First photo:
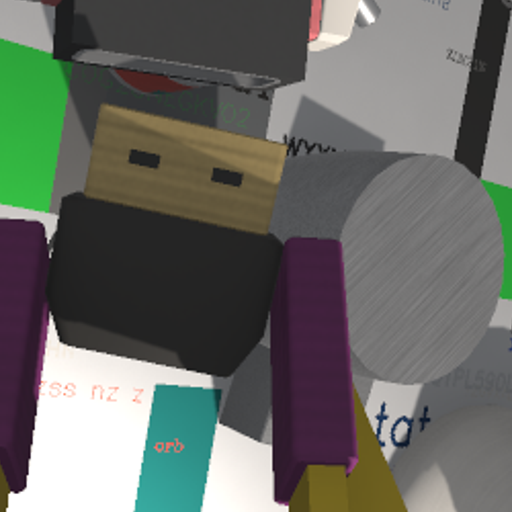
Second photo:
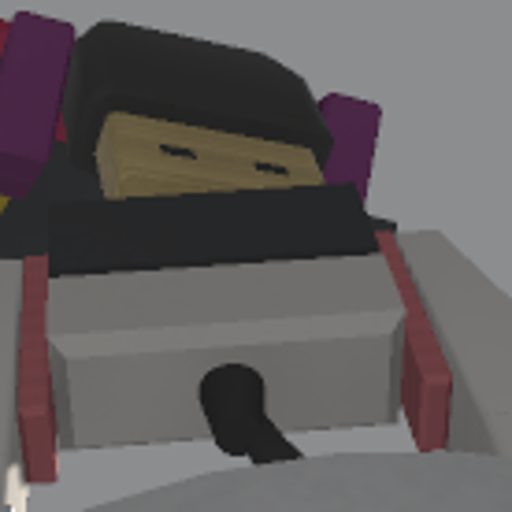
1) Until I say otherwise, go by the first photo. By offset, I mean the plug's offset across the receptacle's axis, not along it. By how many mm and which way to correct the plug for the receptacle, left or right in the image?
2.5 mm left

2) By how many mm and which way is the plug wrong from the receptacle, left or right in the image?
2.5 mm right

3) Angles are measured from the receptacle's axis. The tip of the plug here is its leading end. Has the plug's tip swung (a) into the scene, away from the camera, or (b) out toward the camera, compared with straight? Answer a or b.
b

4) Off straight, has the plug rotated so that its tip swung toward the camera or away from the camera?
Toward the camera

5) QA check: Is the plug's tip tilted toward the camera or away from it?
The tip is tilted 6° toward the camera.

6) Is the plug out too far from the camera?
Yes

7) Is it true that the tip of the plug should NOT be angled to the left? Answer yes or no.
no

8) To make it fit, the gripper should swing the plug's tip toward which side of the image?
Left

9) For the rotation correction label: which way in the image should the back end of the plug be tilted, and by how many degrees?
Right, 7°
